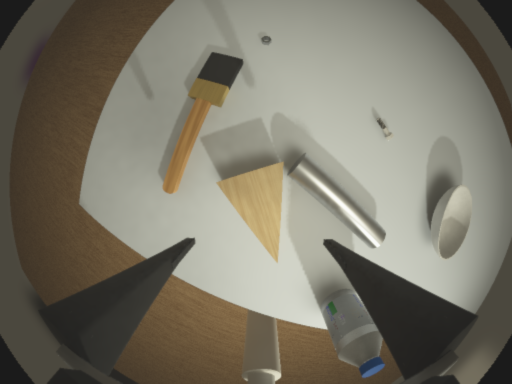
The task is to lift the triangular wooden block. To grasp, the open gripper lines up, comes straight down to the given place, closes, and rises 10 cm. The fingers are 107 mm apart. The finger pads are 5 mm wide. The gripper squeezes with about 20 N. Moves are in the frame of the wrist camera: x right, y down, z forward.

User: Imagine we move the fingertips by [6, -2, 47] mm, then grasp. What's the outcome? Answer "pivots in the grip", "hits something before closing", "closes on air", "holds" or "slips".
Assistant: closes on air

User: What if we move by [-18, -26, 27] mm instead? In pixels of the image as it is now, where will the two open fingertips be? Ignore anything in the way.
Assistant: [186, 207] and [296, 208]

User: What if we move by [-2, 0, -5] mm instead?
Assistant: [191, 242] and [323, 243]

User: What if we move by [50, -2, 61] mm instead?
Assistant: [255, 225] and [343, 224]

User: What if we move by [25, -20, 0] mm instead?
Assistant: [223, 217] and [350, 217]

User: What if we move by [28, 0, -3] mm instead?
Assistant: [227, 243] and [353, 239]

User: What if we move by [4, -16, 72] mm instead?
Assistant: [217, 212] and [305, 212]

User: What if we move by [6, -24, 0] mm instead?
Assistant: [201, 212] and [331, 212]
